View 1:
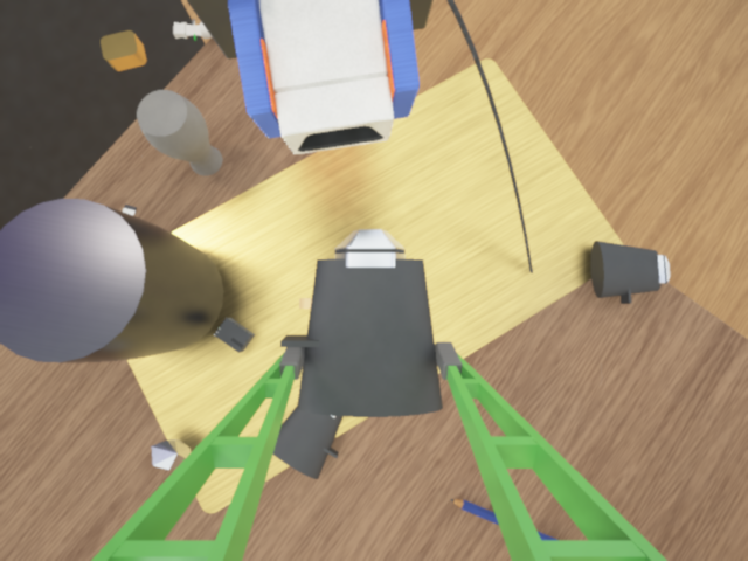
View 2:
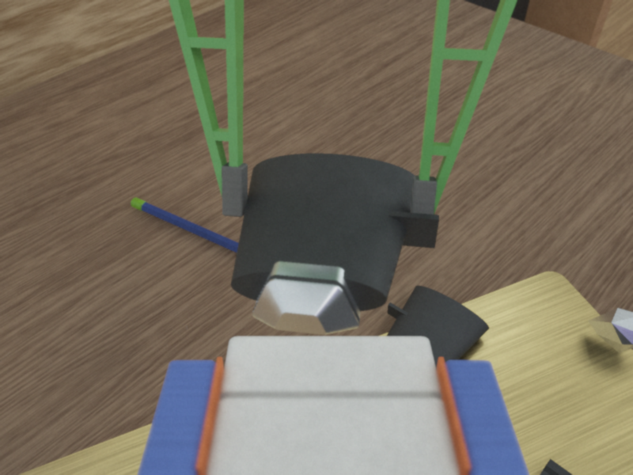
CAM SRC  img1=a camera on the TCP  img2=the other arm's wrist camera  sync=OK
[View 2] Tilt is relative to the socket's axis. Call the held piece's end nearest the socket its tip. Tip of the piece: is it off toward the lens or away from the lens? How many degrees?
Away from the lens, 2°
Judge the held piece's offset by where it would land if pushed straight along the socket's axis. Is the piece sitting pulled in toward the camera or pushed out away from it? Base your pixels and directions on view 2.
Pushed out away from the camera, 15.6 mm.
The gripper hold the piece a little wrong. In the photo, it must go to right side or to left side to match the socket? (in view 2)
Right side
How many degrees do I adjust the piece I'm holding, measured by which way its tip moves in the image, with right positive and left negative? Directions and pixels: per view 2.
8°
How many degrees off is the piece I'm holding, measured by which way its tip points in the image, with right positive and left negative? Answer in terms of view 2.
-8°
